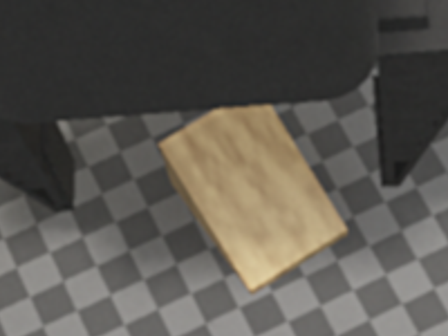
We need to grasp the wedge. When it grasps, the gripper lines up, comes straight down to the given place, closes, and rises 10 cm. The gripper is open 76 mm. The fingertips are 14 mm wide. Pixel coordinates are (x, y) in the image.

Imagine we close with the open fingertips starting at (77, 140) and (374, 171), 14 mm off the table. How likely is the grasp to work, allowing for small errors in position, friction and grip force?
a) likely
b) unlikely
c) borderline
b
